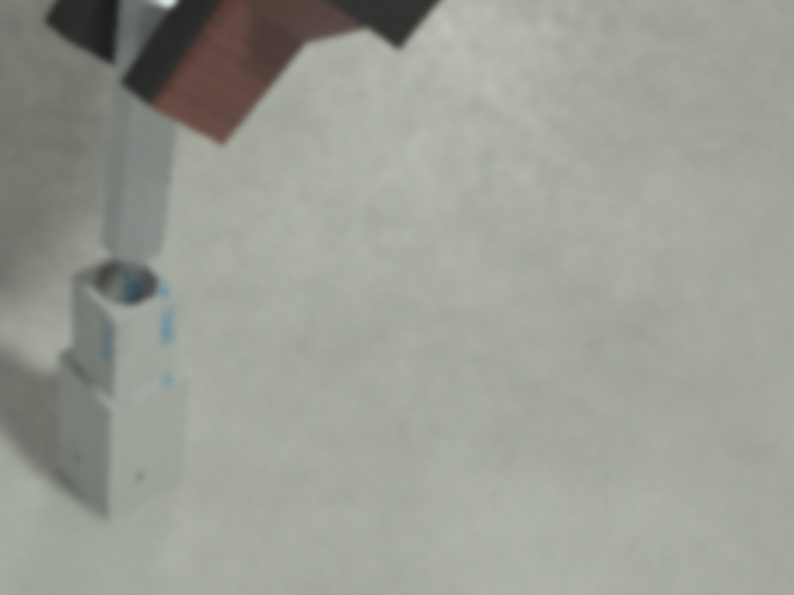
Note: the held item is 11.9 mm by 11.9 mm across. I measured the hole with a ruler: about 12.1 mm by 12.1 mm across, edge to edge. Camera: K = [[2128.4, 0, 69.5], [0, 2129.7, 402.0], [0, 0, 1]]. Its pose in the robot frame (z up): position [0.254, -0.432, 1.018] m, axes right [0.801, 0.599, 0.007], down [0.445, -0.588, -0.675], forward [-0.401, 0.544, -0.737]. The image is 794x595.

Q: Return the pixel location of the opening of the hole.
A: (126, 282)
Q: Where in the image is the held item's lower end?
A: (132, 242)
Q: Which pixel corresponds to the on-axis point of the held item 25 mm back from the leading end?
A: (141, 150)
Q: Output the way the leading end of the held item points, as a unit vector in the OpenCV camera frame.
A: [-0.04, 0.62, 0.78]
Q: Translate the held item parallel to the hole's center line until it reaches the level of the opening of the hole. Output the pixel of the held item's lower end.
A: (130, 287)
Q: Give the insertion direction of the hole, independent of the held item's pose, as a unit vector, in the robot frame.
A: [0.00, 0.00, -1.00]
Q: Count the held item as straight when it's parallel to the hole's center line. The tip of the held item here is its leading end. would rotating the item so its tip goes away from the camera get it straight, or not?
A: no
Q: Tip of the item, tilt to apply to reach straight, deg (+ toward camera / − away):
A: 4°
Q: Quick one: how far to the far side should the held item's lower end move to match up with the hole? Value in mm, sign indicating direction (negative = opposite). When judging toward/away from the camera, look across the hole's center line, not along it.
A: 1
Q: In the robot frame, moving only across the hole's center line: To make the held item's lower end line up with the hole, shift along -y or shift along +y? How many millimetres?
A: 1 mm +y
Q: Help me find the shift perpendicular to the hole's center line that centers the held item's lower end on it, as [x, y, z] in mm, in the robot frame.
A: [-1.5, 0.5, 0.0]
